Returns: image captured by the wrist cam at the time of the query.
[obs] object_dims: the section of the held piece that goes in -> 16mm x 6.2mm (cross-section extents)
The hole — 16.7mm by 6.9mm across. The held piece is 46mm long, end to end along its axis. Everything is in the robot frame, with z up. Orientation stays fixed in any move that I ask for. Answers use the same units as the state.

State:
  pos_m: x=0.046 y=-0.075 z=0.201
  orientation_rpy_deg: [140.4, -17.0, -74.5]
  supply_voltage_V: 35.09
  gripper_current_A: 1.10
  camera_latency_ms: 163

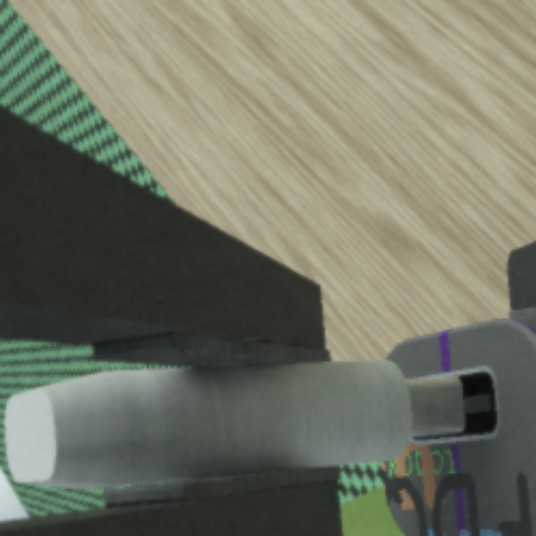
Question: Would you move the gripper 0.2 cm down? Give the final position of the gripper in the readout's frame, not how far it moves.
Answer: x=0.046 y=-0.075 z=0.199
